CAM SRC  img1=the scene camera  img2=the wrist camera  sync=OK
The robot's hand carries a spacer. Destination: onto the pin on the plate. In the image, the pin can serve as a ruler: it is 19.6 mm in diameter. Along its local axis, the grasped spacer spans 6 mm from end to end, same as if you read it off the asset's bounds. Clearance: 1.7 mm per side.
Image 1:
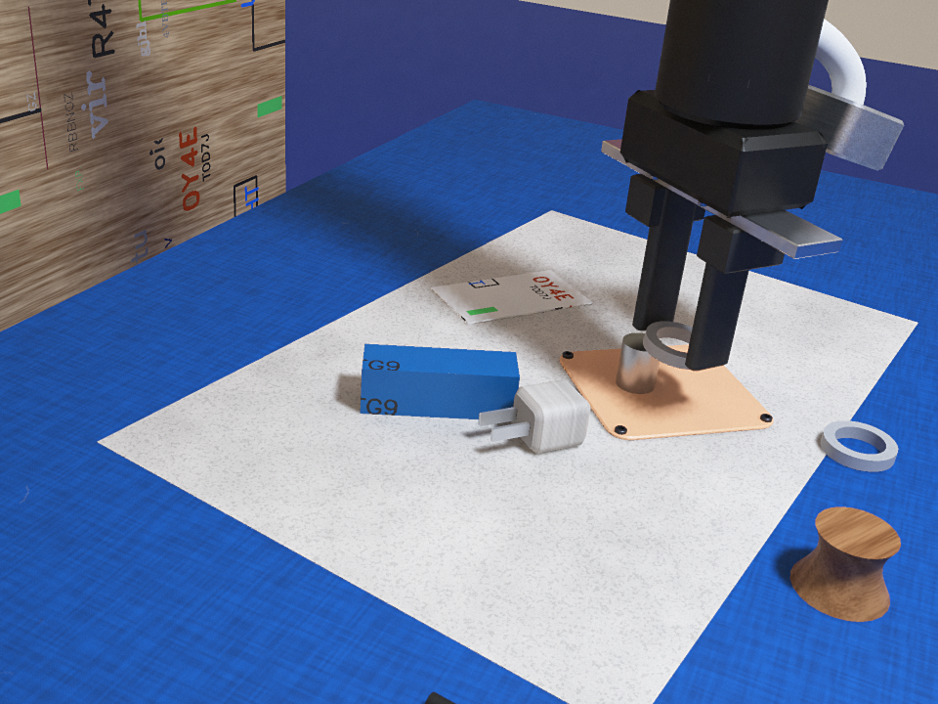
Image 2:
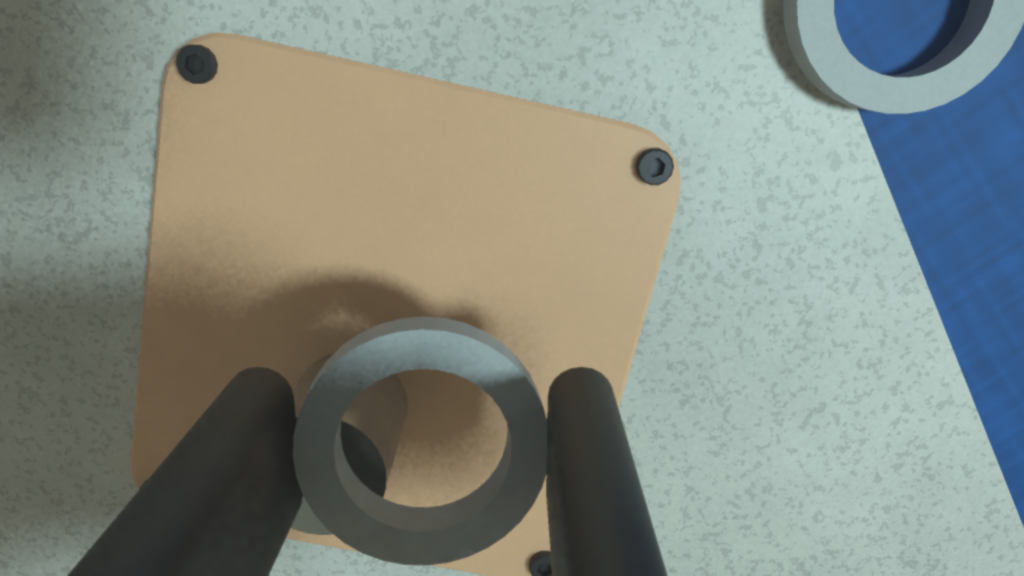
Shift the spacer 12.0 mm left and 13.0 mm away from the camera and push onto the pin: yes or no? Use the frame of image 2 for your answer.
No. Tilt the spacer's tail end 4° left and 5° away from the camera, pivoting on its leading end. Then make that move, and guide it straight on.
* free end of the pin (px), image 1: [642, 342]
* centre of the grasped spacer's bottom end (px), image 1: [676, 350]
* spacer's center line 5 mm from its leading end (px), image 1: [679, 341]
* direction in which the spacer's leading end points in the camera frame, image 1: [-0.18, 0.84, 0.52]
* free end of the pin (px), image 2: [318, 476]
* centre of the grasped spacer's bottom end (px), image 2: [424, 432]
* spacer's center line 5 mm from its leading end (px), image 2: [423, 447]
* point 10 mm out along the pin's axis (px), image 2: [300, 517]
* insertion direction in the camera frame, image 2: [0.00, -0.30, 0.95]
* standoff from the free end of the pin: 2.0 mm
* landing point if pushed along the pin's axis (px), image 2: [426, 425]
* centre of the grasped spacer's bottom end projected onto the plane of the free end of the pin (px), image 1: [675, 354]

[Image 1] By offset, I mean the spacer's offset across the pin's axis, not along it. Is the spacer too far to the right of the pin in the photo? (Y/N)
Y

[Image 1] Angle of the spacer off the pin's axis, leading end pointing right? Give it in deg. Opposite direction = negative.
-6

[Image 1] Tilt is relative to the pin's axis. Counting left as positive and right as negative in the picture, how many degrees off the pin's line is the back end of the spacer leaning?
-6°
